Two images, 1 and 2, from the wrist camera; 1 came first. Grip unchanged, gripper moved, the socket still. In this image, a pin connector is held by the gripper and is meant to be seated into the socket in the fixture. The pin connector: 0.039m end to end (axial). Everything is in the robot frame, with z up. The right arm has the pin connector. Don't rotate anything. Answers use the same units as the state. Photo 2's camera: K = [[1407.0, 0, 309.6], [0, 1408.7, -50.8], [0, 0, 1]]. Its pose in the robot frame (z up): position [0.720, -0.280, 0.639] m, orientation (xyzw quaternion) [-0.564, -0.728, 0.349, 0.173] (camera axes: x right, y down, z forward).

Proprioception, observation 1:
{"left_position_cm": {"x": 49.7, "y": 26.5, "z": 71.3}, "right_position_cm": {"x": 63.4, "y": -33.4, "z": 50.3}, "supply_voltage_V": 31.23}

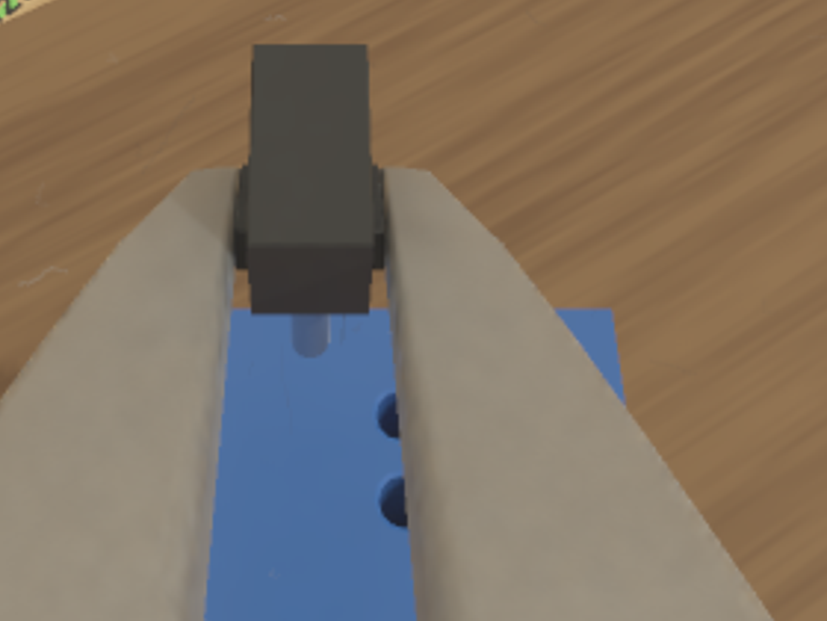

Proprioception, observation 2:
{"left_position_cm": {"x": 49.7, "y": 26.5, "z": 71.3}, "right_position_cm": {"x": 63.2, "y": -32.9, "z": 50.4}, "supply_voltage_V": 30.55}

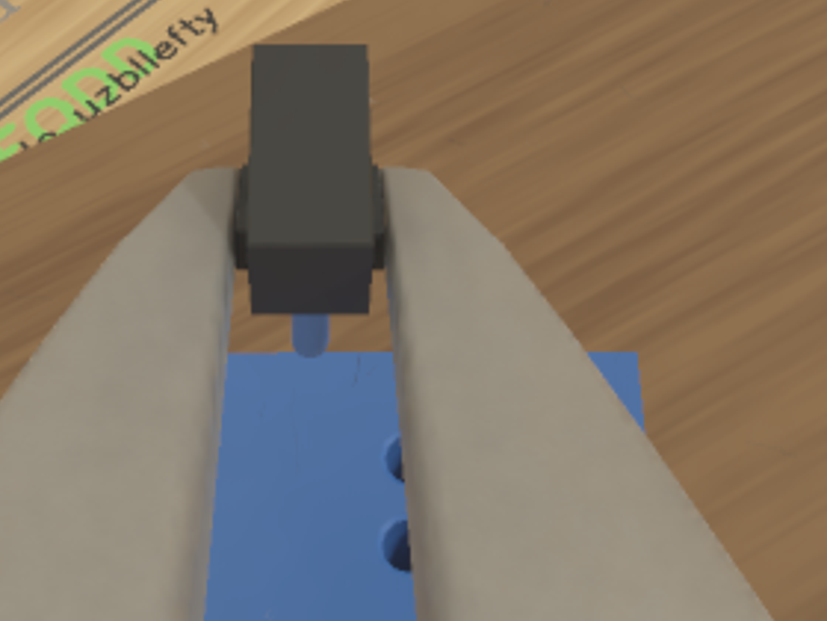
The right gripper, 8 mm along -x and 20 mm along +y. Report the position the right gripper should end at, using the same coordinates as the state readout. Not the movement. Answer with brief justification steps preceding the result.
Now at {"x": 63.2, "y": -32.9, "z": 50.4}
Move by {"x": -0.8, "y": 2.0, "z": 0.0}
x: 63.2 - 0.8 = 62.4
y: -32.9 + 2.0 = -30.9
z: 50.4 + 0.0 = 50.4
Final answer: {"x": 62.4, "y": -30.9, "z": 50.4}
